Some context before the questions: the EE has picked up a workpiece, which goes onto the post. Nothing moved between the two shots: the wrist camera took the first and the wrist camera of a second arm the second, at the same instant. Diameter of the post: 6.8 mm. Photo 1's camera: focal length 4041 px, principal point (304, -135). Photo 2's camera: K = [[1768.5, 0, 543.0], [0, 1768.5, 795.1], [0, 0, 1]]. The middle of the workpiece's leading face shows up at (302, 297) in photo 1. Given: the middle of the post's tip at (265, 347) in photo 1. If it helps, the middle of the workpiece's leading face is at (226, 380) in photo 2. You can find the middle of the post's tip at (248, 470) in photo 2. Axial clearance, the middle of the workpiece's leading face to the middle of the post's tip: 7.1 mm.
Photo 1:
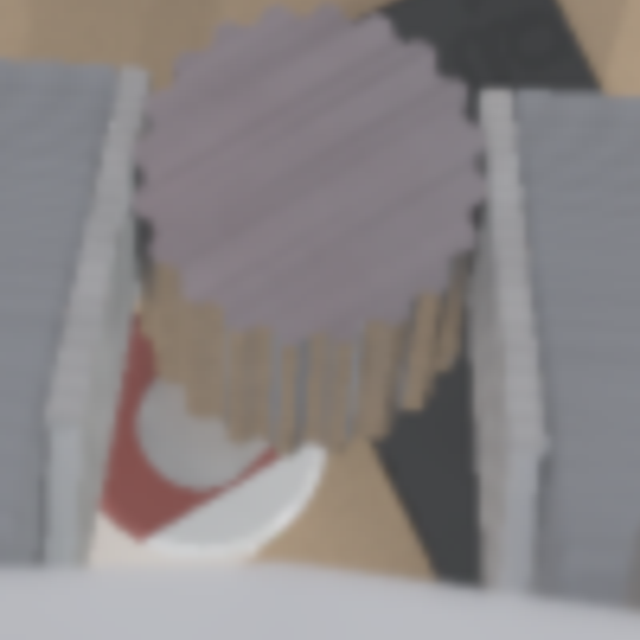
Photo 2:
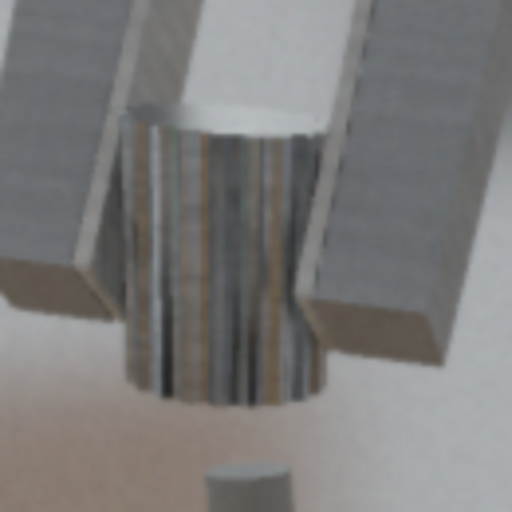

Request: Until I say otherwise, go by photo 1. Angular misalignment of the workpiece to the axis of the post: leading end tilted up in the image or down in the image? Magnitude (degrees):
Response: 6° down
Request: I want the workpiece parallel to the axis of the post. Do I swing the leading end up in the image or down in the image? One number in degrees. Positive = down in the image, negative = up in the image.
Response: -6
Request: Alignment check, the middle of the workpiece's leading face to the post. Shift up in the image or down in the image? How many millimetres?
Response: 1.1 mm down
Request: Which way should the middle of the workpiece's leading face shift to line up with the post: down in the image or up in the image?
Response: Down
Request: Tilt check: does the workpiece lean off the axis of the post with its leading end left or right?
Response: Right
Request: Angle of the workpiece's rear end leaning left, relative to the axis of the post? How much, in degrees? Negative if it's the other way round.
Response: +7
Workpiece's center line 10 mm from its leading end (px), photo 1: (306, 233)
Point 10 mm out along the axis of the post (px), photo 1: (295, 311)
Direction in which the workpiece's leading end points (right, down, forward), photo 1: [-0.02, 0.38, 0.92]
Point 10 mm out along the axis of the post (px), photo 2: (236, 339)
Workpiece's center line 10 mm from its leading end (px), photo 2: (227, 245)
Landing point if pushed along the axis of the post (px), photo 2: (235, 473)
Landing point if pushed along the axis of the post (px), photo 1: (281, 323)
